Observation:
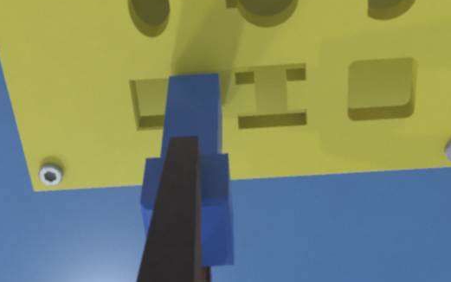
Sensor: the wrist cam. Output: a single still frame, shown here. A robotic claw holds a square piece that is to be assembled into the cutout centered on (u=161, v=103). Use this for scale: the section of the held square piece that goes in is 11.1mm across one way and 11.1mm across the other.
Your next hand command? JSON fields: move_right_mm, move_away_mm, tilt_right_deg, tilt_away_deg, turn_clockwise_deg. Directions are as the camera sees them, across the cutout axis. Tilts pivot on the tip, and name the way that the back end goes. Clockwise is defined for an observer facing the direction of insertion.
{"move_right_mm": -7.6, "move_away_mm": 3.6, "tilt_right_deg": 0, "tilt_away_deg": 0, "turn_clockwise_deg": 0}
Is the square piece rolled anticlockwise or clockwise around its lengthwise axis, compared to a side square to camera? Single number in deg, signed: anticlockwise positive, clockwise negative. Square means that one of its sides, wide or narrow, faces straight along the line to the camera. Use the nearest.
8
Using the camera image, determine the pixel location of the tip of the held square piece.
(196,96)
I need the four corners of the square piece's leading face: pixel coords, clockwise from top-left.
(168,76), (218,72), (222,116), (174,119)
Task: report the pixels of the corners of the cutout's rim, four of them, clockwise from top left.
(131,81), (186,77), (191,125), (138,128)
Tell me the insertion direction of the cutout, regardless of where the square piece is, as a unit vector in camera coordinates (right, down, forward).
[0.00, -0.63, 0.77]
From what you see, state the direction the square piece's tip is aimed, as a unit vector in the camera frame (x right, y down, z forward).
[0.00, -0.63, 0.77]
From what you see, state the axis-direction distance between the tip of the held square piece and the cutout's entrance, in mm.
1.5 mm
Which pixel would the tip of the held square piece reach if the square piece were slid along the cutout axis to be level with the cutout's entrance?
(196,93)
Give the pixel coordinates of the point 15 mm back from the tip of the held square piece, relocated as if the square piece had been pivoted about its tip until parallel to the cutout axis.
(194,131)
